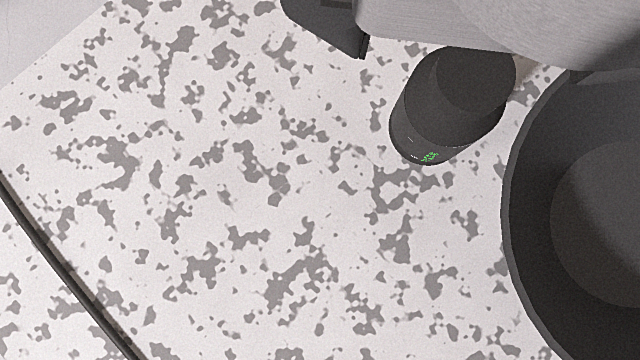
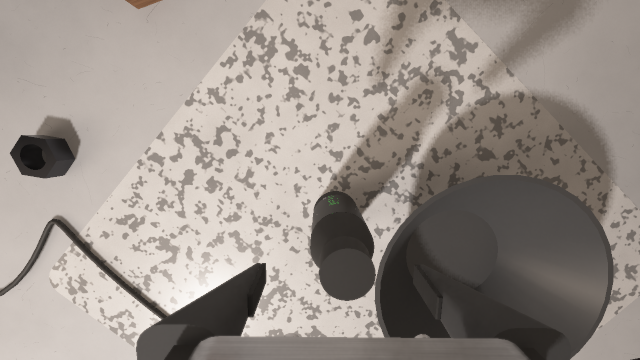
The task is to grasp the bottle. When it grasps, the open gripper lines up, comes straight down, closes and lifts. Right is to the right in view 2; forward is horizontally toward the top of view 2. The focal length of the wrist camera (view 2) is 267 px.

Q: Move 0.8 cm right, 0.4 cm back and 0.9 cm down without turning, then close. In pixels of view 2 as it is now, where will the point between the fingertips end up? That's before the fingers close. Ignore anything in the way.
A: (353, 270)

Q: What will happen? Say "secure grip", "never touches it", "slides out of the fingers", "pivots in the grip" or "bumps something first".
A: secure grip
